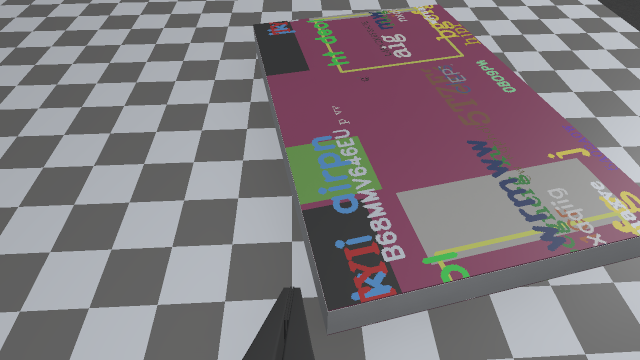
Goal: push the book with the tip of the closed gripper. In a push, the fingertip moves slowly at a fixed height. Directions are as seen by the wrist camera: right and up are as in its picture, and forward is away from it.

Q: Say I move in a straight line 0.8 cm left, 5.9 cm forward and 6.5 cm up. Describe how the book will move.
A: It slides along with almost no turn.
